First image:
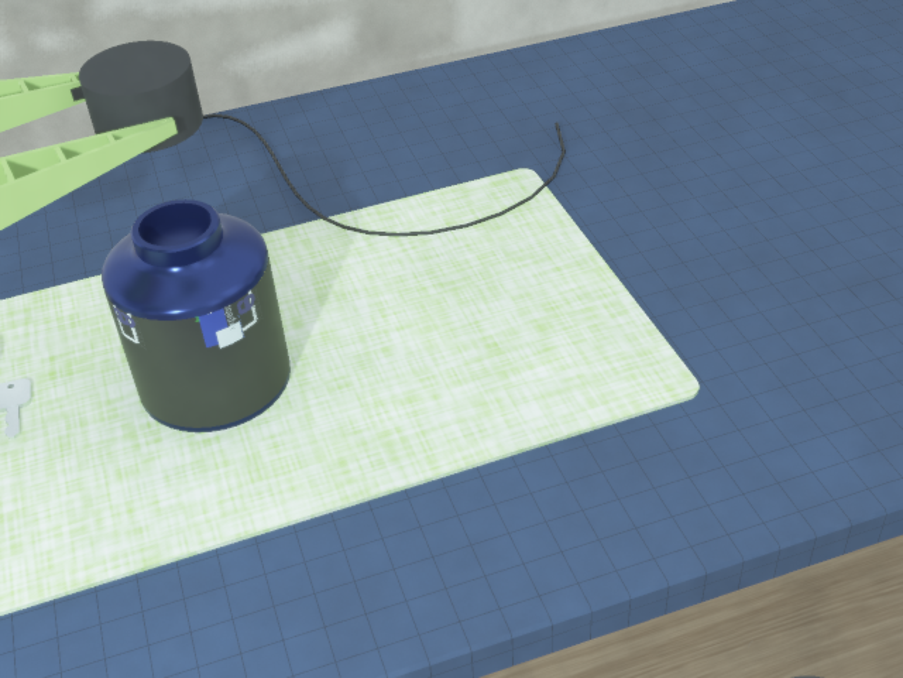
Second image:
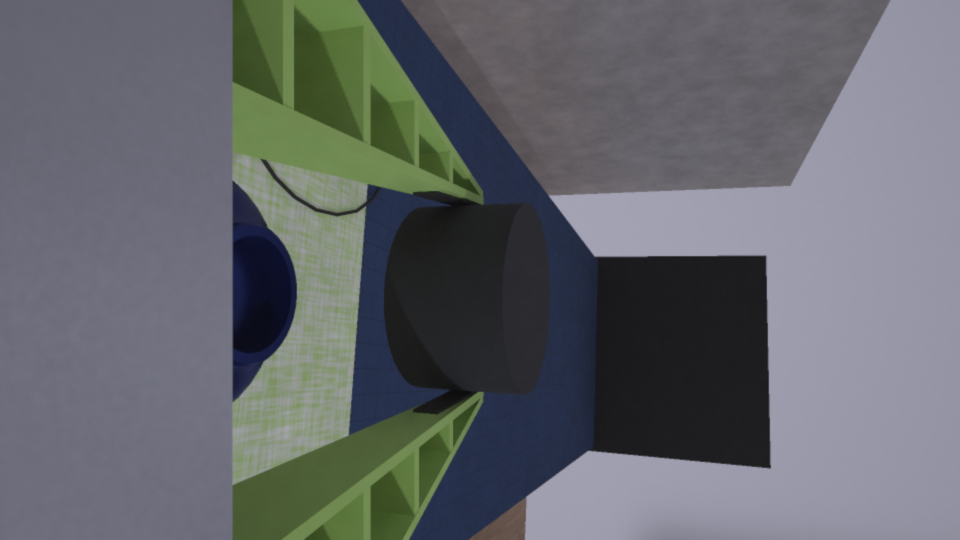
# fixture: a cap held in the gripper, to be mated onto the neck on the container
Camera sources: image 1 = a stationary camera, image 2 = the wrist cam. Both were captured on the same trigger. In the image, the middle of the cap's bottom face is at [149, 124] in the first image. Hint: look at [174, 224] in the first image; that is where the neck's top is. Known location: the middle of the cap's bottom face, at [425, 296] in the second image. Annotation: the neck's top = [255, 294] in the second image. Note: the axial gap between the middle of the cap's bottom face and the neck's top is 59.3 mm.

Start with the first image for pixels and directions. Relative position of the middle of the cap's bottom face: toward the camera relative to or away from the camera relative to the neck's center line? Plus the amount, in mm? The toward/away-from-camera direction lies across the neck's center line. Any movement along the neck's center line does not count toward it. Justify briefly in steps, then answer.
The first image: leading end at [149, 124], neck at [174, 224]
The second image: leading end at [425, 296], neck at [255, 294]
Let g be the gap along the axis, d the offset away from the first image's camera, and s the offset to the right in the first image
s ≈ 0.5 mm
In the first image it looks 49.1 mm out along the axis: 0.83 g + 0.56 d = 49.1
In the second image it looks 0.0 mm across the axis (down is positive): -0.99 d + 0.13 s = 0.0
Solving: g = 59.1 mm, d = 0.1 mm
Answer: Away, 0.1 mm
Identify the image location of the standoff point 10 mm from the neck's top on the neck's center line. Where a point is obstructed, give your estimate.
[170, 208]
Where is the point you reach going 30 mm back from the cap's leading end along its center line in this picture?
[135, 68]
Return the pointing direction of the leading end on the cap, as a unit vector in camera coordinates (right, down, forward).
[0.05, 0.74, 0.67]
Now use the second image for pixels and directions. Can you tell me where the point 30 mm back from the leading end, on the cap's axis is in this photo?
[526, 298]
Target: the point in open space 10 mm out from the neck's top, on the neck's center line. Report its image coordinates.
[281, 294]
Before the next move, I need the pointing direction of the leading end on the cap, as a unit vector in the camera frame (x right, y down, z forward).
[-0.95, 0.00, 0.32]
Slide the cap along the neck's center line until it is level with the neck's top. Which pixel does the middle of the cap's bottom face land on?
[256, 294]
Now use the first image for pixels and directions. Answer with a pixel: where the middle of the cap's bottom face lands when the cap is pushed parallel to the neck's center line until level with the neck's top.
[175, 223]
